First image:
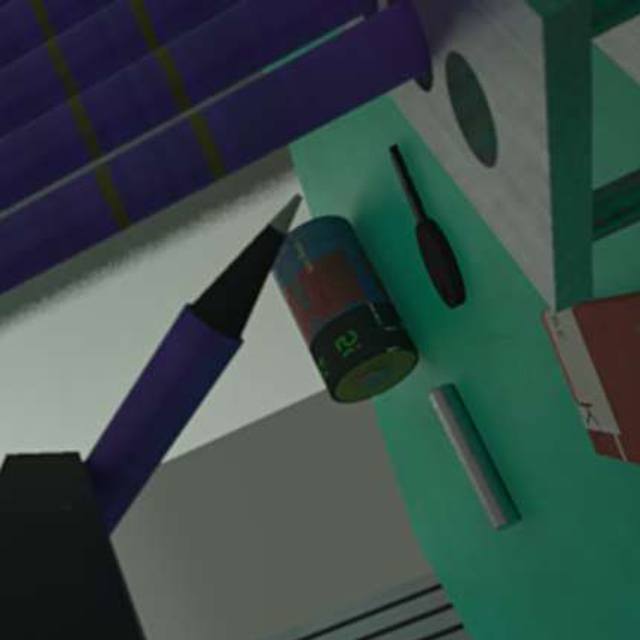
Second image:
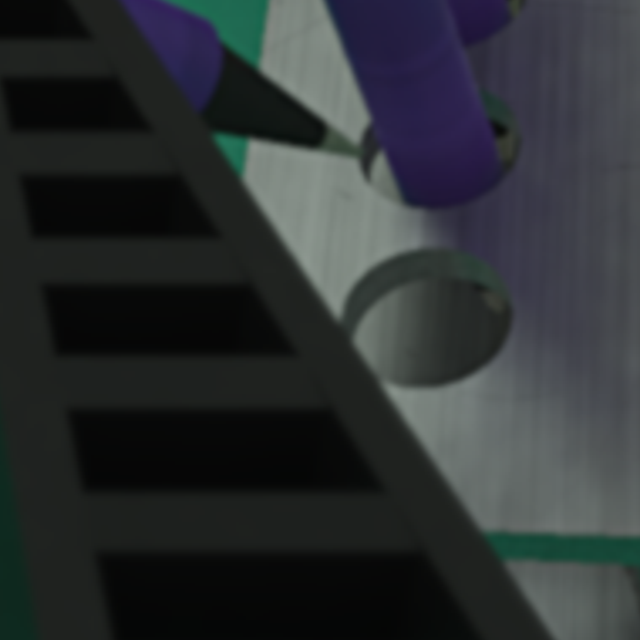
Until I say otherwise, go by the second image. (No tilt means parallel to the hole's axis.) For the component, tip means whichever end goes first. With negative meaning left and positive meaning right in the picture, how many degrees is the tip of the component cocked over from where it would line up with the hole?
33.0°

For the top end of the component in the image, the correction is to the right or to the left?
right

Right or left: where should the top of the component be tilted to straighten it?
right

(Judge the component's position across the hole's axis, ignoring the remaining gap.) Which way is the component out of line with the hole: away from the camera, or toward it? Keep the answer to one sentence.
It is out of line away from the camera.
